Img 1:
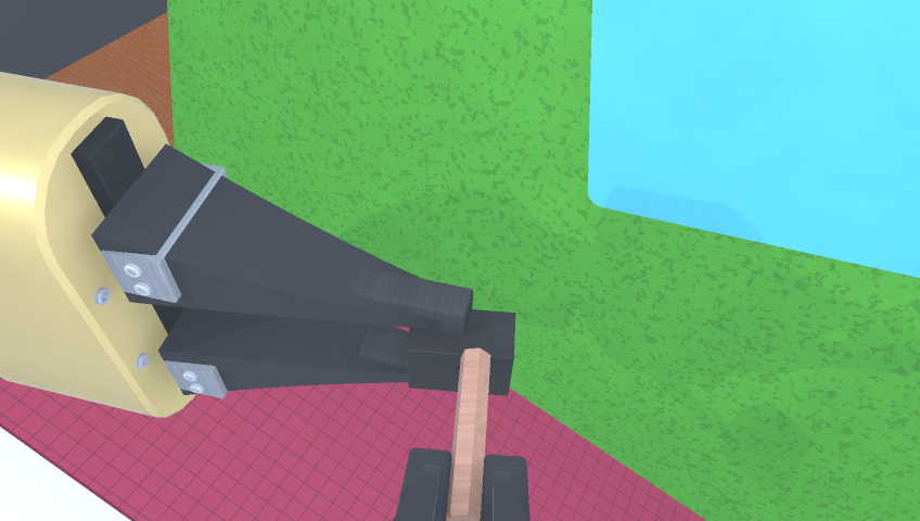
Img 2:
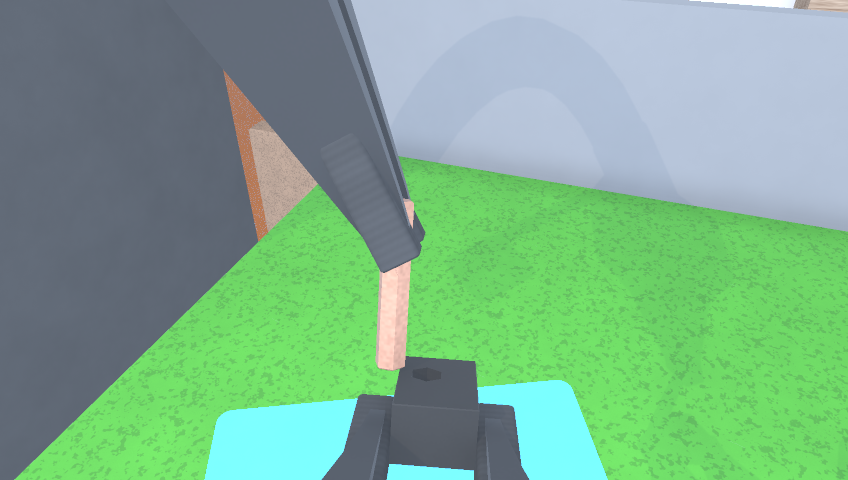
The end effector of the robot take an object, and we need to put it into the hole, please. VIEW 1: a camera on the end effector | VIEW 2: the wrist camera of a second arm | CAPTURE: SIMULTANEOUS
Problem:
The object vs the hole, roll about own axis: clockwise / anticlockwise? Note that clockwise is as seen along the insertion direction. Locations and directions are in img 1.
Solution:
Anticlockwise
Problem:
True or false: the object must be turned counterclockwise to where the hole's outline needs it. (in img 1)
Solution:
False
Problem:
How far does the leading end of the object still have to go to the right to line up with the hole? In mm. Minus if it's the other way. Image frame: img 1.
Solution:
-1.0
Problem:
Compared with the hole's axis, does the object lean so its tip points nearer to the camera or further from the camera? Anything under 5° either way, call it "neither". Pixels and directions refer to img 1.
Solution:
neither
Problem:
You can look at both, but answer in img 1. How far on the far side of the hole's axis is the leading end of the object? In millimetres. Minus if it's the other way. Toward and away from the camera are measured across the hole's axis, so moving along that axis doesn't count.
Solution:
-10.1
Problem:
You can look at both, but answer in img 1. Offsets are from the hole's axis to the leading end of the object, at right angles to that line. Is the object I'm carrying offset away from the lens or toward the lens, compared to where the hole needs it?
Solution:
It's offset toward the lens.
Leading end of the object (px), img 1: (475, 354)
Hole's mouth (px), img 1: (471, 369)
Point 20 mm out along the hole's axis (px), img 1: (465, 433)
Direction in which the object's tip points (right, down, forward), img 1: [0.08, -0.76, 0.65]
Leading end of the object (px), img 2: (390, 365)
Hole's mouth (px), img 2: (426, 374)
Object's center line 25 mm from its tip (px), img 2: (394, 277)
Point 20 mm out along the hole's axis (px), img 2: (431, 303)
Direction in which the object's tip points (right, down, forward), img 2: [-0.06, 0.98, 0.21]
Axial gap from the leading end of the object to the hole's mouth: 1.3 mm
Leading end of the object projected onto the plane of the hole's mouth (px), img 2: (389, 369)
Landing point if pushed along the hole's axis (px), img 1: (476, 350)
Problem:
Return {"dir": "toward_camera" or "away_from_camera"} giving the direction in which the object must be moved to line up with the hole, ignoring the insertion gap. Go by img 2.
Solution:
{"dir": "toward_camera"}
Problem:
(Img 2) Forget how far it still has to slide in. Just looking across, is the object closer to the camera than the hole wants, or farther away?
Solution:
farther away
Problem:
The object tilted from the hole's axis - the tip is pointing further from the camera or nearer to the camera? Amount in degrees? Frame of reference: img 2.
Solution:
0.0°
